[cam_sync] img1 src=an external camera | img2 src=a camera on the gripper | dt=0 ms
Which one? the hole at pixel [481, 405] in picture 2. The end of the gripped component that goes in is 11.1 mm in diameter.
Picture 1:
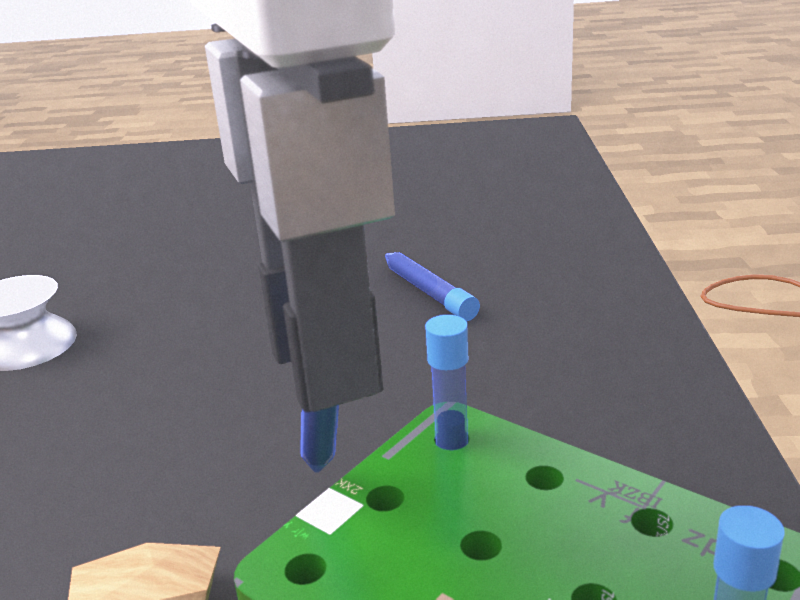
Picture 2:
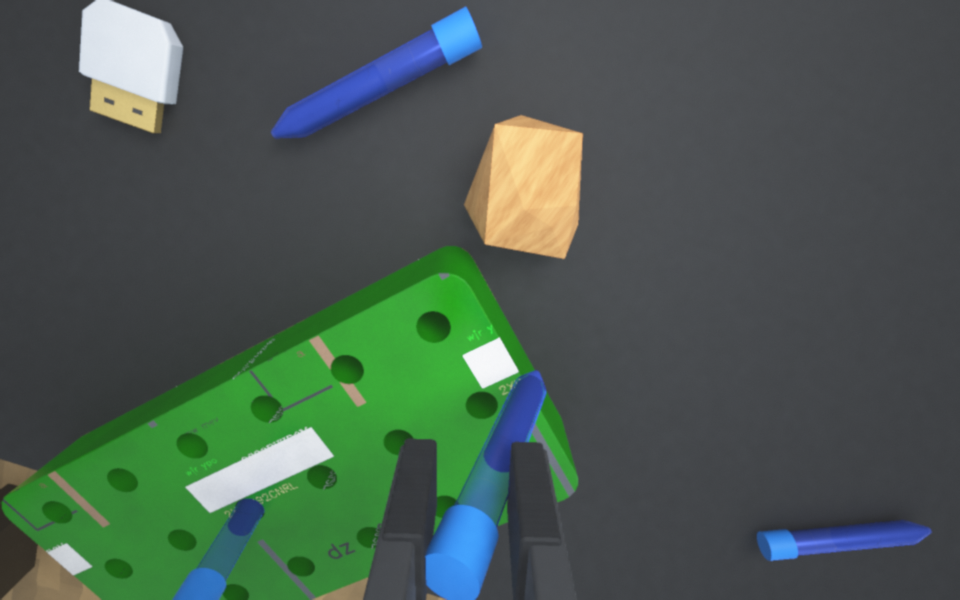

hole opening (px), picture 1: (385, 498)
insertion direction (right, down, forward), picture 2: [0.01, -0.35, 0.94]

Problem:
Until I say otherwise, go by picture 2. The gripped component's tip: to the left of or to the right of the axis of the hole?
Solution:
right
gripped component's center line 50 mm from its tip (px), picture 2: (494, 470)
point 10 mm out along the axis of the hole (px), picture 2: (481, 421)

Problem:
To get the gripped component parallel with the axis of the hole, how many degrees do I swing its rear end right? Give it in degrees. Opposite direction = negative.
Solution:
19

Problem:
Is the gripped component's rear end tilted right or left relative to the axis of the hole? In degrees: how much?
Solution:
left, 19 degrees
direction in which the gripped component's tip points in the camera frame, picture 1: [-0.10, 0.71, 0.70]
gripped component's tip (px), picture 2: (536, 373)
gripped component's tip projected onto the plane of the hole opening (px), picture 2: (534, 368)
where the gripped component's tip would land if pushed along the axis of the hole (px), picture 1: (318, 478)
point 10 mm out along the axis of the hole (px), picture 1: (382, 473)

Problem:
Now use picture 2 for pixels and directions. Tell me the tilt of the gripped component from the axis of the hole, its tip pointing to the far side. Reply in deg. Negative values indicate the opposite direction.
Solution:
0

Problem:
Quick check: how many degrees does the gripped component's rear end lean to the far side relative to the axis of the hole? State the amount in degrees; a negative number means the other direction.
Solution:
0

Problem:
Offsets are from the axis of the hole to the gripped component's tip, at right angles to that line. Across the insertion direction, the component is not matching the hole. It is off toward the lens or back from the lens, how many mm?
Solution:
Toward the lens, 13.6 mm.

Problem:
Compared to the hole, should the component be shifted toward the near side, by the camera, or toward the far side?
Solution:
Toward the far side, 13.6 mm.
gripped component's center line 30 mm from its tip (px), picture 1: (320, 412)
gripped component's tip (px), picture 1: (316, 469)
